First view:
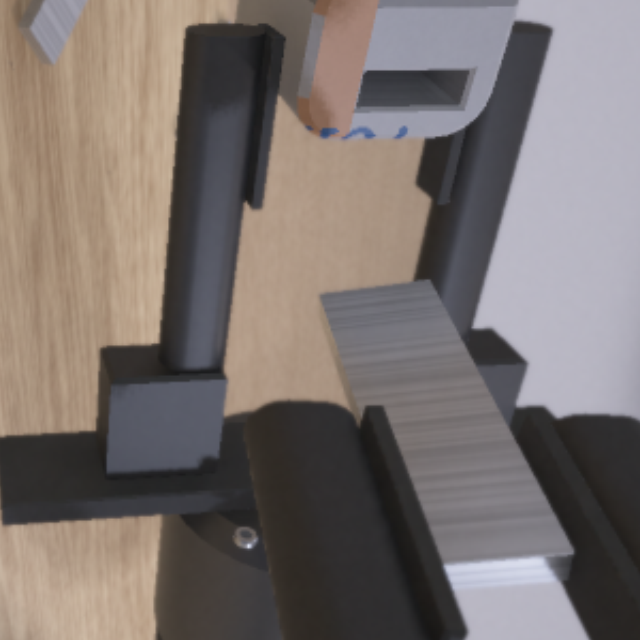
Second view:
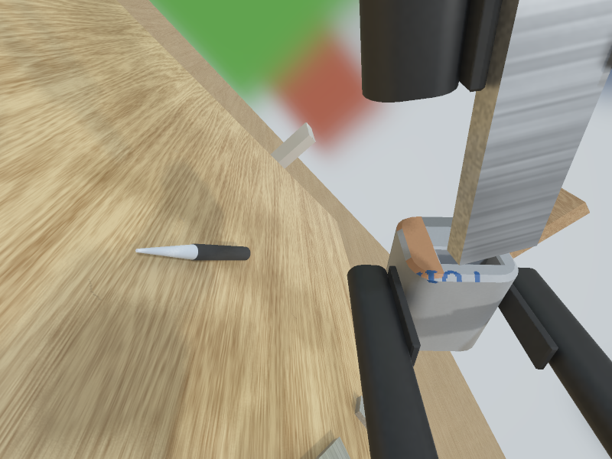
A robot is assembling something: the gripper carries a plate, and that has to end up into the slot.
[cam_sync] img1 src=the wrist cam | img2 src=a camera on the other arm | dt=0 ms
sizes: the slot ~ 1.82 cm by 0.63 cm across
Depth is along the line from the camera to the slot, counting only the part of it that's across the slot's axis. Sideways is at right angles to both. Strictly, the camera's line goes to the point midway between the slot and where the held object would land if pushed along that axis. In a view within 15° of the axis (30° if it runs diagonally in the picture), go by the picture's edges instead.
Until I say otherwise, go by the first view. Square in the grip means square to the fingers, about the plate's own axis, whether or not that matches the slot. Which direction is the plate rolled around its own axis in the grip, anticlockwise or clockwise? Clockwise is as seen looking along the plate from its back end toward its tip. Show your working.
Across its tip, its midline runs from (318, 305) to (428, 291)
Square in the fingers, that would run from (319, 295) to (427, 300)
So it's rolled about 12° anticlockwise
=> Anticlockwise

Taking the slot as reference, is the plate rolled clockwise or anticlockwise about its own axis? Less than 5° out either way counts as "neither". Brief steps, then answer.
Across its tip, its midline runs from (318, 305) to (428, 291)
Matched to the slot, that would run from (319, 295) to (427, 300)
So it's rolled about 12° anticlockwise
=> Anticlockwise

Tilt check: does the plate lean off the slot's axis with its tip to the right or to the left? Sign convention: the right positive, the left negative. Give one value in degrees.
6

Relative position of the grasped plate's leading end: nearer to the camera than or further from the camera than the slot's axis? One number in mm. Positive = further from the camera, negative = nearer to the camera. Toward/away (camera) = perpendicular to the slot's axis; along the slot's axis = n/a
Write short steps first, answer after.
The first view: tip at (373, 298), slot at (414, 89)
The second view: tip at (490, 248), slot at (468, 255)
Let g be the gap along the axis, d the offset away from the first view's camera, and s the offset to the right in the first view
s ≈ -25.3 mm
In the first view it looks 18.1 mm out along the axis: 0.57 g + 0.81 d + 0.11 s = 18.1
In the second view it looks 3.0 mm out along the axis: 0.78 g - 0.11 d + 0.62 s = 3.0
Solving: g = 25.1 mm, d = 8.1 mm
=> 8.1
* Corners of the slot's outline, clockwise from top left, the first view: (365, 72), (472, 70), (461, 106), (357, 108)
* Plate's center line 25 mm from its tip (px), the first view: (419, 405)
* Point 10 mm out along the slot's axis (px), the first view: (442, 114)
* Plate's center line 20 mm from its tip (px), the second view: (516, 162)
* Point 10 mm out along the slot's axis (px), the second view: (479, 230)
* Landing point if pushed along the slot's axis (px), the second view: (454, 320)
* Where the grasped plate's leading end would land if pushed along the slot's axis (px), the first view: (317, 217)

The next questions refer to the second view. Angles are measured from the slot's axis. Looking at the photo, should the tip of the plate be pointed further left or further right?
It should be pointed further left.

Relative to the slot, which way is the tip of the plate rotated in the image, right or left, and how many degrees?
Right, 7 degrees
